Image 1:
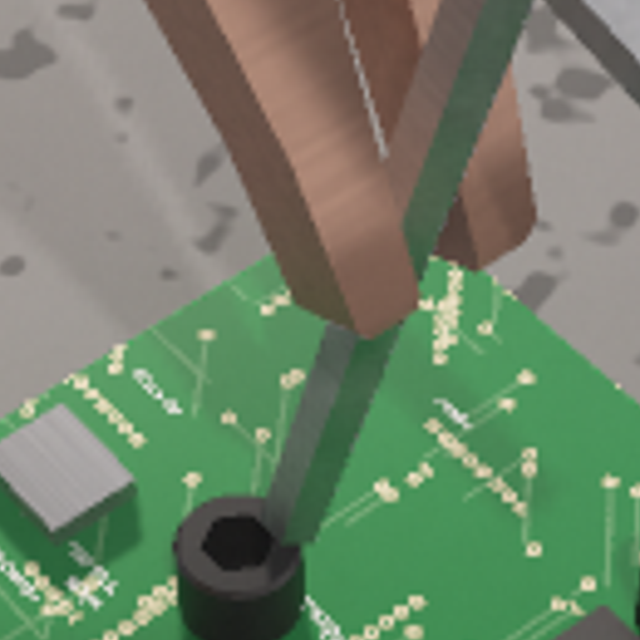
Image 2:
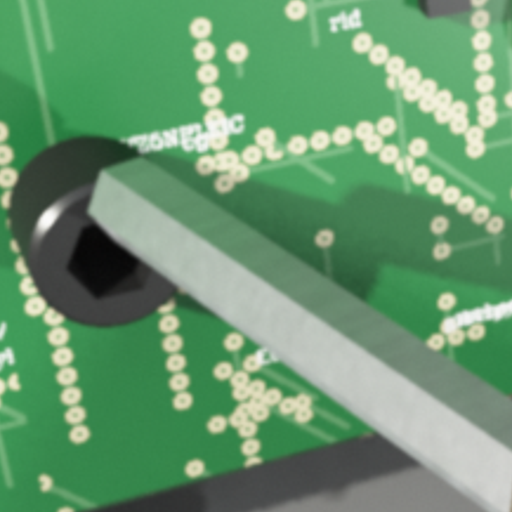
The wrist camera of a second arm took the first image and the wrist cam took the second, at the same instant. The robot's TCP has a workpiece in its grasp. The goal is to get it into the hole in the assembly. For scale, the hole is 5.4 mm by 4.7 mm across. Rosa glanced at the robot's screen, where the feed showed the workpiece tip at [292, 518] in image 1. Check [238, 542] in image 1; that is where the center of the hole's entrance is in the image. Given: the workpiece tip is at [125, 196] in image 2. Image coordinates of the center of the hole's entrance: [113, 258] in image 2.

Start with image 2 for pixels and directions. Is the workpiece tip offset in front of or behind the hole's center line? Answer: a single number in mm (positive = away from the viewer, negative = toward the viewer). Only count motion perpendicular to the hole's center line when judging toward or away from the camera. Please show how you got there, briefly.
Image 2: tip at [125, 196], hole at [113, 258]
Image 1: tip at [292, 518], hole at [238, 542]
Let g be the gap along the axis, d the offset away from image 2's camera, and s the offset to the right in image 2
s ≈ 2.2 mm
In image 2 it looks -2.8 mm out along the axis: 0.47 g + 0.88 d - 0.02 s = -2.8
In image 1 it looks 1.5 mm out along the axis: 0.59 g - 0.63 d - 0.5 s = 1.5
Solving: g = 0.7 mm, d = -3.5 mm
Answer: -3.5

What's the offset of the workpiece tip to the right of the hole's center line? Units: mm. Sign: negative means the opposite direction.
+2.2
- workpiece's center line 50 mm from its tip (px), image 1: [434, 142]
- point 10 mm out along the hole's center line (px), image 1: [233, 455]
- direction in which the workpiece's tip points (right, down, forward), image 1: [-0.11, 0.44, 0.89]
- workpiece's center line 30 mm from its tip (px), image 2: [446, 418]
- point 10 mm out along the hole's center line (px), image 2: [155, 340]
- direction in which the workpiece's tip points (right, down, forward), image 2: [-0.64, -0.40, 0.65]
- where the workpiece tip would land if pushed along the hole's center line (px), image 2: [122, 191]
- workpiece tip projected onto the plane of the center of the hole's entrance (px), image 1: [292, 524]
